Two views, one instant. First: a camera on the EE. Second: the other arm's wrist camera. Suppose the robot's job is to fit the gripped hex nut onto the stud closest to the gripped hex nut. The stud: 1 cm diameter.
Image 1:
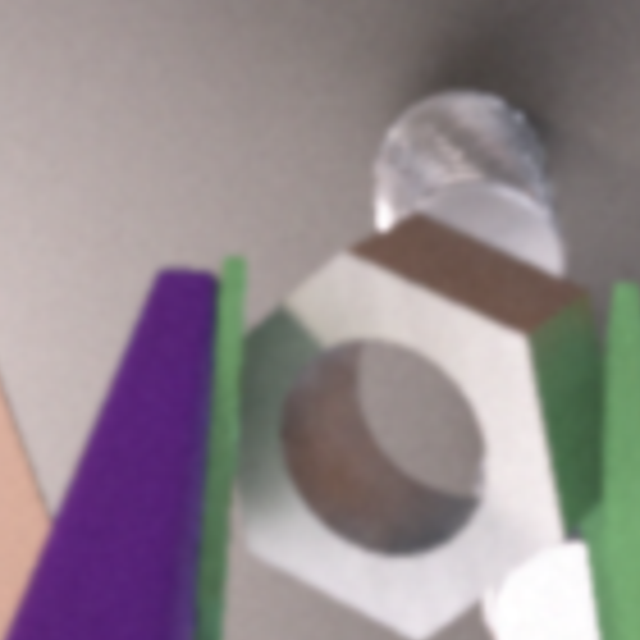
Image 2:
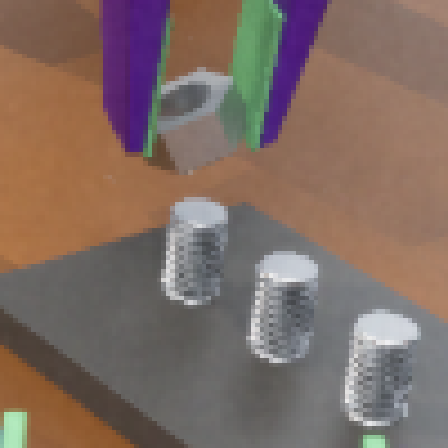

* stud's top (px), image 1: (475, 268)
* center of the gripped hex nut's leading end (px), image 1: (454, 393)
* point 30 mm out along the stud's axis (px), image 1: (519, 553)
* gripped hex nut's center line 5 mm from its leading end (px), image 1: (412, 424)
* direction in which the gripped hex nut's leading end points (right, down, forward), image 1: [0.44, -0.19, 0.88]
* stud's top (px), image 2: (199, 211)
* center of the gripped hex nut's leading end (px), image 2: (200, 143)
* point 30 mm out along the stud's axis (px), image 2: (218, 43)
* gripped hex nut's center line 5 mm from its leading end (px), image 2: (189, 118)
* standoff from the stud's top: 13.0 mm
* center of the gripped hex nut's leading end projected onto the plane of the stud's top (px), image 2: (192, 215)
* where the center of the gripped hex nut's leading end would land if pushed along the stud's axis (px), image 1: (441, 285)
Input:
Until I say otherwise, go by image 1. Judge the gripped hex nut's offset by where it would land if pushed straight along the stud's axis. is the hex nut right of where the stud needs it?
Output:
no
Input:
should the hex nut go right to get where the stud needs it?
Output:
yes
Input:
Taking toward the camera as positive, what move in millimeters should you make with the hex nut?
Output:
0.7 mm
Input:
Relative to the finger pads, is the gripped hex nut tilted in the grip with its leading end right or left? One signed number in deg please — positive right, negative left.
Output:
+27
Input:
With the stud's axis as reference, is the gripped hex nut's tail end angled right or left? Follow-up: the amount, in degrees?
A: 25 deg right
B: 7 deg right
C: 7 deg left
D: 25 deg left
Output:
D
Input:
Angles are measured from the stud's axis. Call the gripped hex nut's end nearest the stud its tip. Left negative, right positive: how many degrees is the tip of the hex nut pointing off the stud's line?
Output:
25°
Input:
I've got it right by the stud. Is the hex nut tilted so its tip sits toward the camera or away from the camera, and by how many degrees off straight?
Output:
Tip away from the camera, 11°
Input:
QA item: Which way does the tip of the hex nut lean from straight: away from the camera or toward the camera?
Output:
The tip leans 11° away from the camera.
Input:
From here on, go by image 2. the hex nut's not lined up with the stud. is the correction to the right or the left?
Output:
to the right
